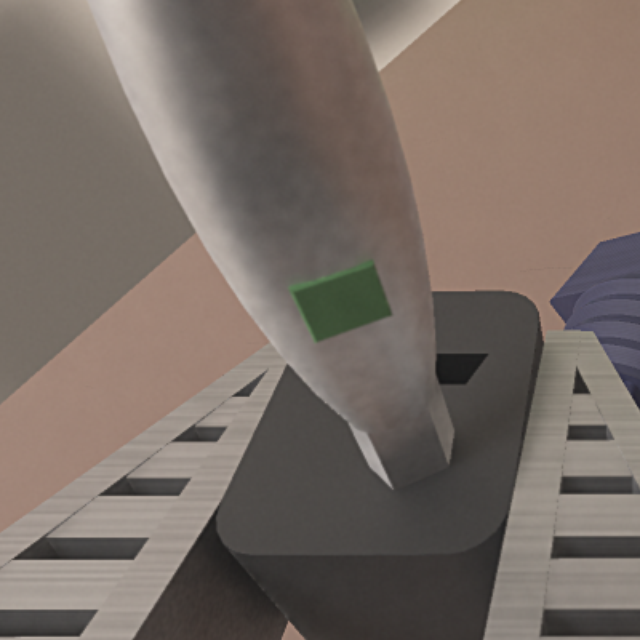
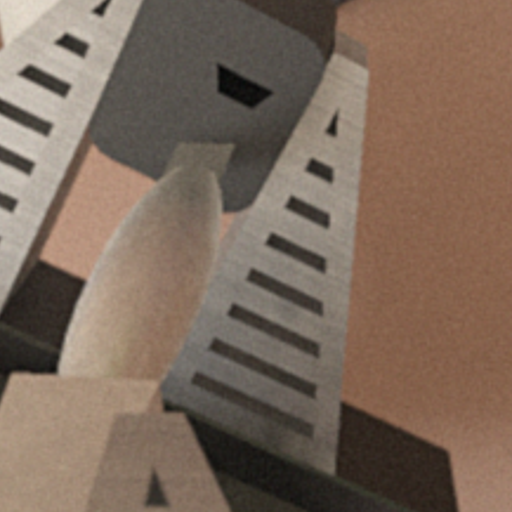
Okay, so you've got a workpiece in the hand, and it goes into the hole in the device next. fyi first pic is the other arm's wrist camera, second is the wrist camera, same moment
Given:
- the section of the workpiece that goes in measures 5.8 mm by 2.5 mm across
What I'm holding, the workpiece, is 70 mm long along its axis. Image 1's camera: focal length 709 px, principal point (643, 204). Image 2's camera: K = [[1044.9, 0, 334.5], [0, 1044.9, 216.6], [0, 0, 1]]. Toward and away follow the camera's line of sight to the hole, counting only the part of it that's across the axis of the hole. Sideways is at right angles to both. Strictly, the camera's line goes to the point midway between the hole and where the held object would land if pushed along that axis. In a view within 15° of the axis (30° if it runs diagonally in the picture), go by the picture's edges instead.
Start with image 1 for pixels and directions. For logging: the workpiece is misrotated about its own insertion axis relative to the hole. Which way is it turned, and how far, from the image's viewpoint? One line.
counterclockwise 28 degrees
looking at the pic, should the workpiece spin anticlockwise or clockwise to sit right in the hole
clockwise
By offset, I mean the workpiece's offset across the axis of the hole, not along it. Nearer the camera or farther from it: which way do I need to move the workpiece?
Farther from it.
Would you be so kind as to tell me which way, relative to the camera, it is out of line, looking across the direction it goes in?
Toward the camera
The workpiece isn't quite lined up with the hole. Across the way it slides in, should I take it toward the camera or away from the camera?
away
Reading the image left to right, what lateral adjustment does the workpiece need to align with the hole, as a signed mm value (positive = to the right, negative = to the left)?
+4 mm
